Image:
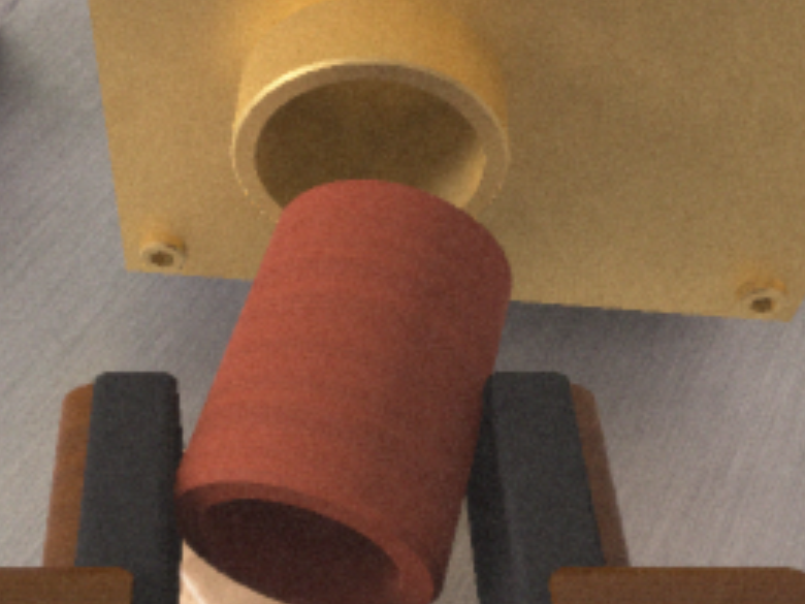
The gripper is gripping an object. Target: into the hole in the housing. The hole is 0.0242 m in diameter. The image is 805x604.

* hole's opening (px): (368, 164)
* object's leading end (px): (390, 264)
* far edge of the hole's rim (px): (365, 237)
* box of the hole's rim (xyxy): [255, 79, 484, 237]
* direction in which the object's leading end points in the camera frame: [0.30, -0.74, 0.60]
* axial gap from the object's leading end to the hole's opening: 14.6 mm
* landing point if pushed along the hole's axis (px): (394, 156)
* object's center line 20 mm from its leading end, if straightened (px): (384, 445)
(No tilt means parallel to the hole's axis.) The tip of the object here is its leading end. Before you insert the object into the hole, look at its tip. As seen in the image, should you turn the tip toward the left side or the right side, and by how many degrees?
The left side, 12 degrees
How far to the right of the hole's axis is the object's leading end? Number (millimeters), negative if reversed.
2.7
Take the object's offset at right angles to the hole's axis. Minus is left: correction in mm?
-2.7 mm
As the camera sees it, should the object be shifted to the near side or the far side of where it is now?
the far side
